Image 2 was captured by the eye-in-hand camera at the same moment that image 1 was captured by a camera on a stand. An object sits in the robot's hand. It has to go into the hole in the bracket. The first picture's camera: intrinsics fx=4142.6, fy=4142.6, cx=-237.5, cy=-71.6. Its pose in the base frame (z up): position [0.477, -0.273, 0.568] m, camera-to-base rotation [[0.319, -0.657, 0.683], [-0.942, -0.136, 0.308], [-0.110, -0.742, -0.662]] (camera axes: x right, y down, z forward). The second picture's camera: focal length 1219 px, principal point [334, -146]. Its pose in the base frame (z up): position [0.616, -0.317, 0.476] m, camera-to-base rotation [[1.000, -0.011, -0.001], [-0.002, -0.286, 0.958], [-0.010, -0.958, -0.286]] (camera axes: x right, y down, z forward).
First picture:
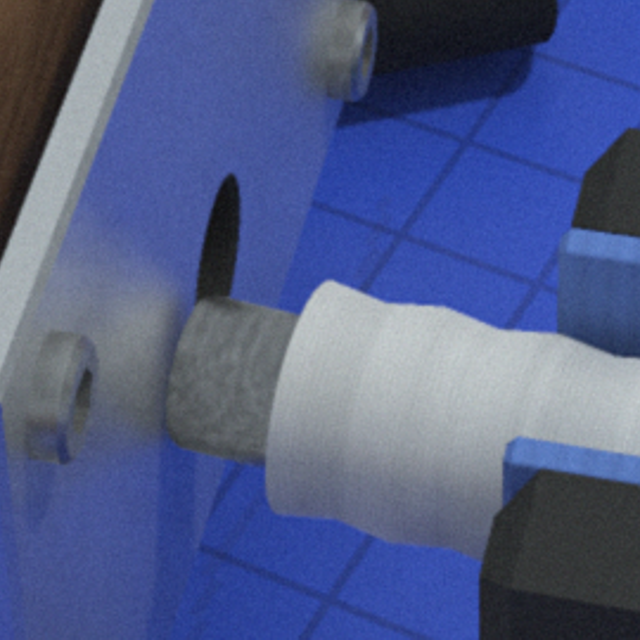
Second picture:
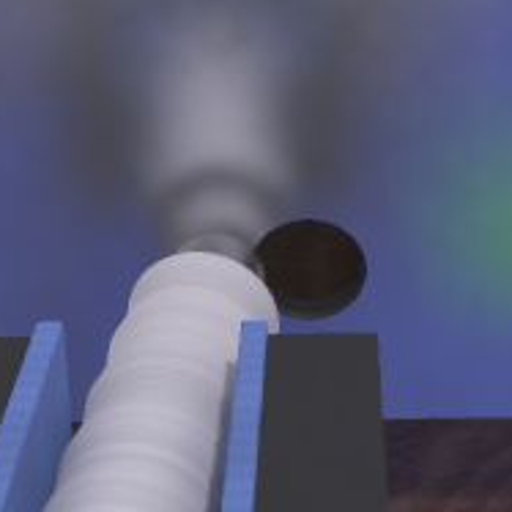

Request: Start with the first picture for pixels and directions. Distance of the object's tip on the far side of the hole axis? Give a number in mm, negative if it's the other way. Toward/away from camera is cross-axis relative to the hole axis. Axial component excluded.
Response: -4.9
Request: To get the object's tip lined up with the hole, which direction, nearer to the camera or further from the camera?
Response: Further
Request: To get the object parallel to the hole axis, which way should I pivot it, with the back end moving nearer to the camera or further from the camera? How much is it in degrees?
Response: 5° further
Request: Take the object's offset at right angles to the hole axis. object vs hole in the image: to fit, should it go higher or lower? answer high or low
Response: high
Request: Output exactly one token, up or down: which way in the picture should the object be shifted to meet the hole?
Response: up
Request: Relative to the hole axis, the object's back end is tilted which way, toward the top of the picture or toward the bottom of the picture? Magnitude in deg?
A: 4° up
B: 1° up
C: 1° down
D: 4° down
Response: D
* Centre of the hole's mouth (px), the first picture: [217, 266]
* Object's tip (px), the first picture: [192, 369]
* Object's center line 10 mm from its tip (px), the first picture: [391, 418]
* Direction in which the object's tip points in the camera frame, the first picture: [-0.90, -0.19, 0.39]
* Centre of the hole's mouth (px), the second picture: [308, 270]
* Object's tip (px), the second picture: [218, 273]
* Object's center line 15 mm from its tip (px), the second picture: [175, 406]
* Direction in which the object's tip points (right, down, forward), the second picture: [0.10, -0.27, 0.96]
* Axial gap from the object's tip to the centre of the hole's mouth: 0.5 mm
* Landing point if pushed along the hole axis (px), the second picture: [218, 269]
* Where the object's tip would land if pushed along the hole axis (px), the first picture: [181, 368]
